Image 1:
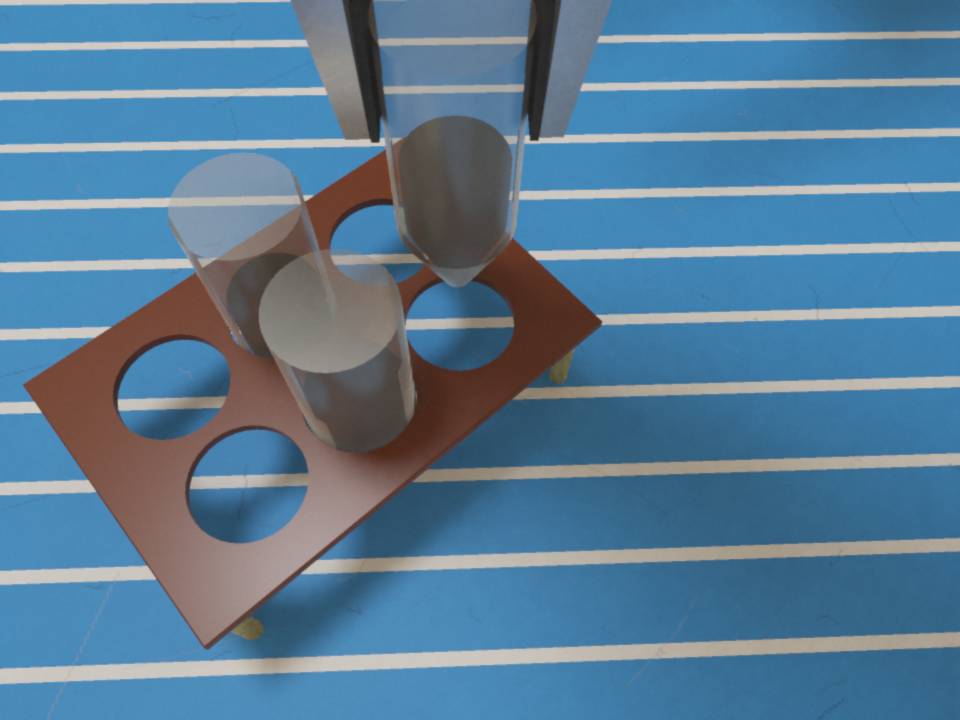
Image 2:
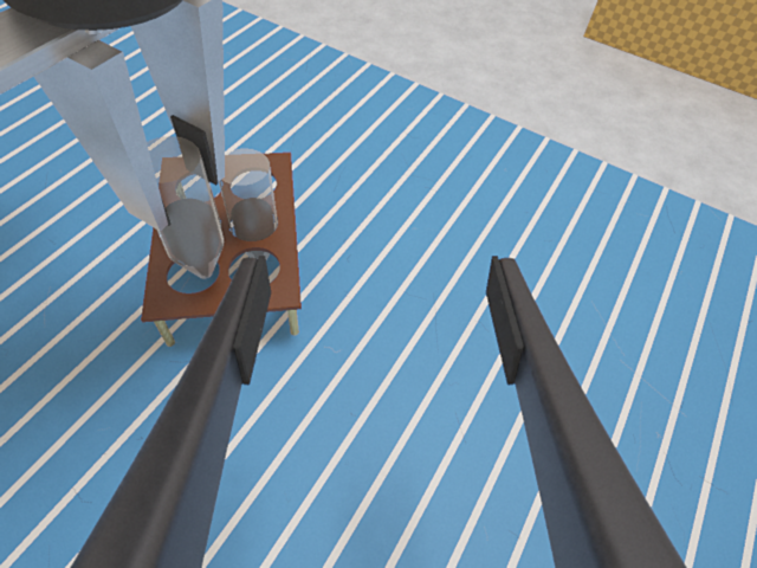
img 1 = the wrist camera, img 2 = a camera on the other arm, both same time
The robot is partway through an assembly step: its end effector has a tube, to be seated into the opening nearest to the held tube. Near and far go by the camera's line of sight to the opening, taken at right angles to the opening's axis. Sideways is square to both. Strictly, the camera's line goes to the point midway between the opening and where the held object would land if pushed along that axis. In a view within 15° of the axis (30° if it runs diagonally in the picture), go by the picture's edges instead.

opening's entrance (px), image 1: x=459, y=320
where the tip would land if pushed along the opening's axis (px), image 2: x=207, y=279
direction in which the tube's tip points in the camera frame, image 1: [-0.02, 0.43, 0.90]
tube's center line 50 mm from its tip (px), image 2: x=182, y=208
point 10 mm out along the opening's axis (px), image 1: x=459, y=301
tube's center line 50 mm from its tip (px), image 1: x=454, y=140
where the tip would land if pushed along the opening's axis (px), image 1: x=457, y=287
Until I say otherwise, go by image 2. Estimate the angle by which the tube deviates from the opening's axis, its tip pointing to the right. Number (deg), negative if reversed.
0
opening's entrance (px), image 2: x=192, y=271
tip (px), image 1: x=457, y=275
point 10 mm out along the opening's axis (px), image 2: x=188, y=260
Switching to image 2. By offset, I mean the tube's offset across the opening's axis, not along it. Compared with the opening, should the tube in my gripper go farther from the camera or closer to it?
It should go farther from the camera.
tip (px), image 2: x=205, y=273
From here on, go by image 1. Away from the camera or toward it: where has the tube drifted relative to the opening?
Away from it
